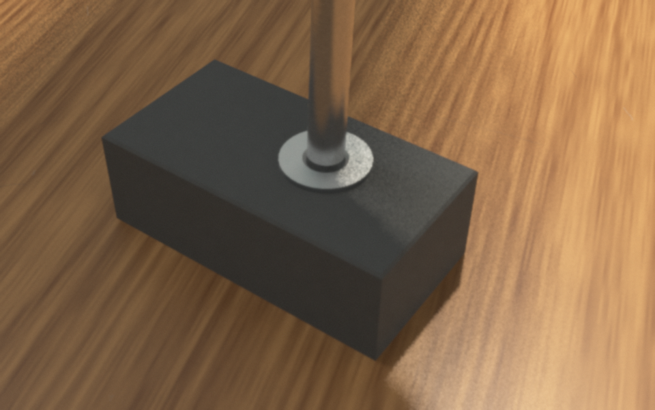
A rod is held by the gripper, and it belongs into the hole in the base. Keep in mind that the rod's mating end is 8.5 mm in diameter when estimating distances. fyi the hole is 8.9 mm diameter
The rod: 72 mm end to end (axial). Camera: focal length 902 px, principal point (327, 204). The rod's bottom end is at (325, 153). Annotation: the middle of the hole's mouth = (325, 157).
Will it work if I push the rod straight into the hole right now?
Yes. It's lined up and straight, so slide it straight in.
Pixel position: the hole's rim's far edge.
(326, 145)
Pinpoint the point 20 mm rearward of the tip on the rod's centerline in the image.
(329, 77)
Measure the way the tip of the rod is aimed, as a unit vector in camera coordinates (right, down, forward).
[-0.04, 0.75, 0.66]
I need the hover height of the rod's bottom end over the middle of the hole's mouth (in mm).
1.1
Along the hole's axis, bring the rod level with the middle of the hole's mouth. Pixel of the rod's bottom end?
(325, 157)
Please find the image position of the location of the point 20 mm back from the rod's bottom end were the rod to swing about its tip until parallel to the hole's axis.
(327, 77)
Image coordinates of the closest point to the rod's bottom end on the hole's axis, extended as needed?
(325, 153)
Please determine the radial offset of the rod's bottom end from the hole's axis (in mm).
0.0
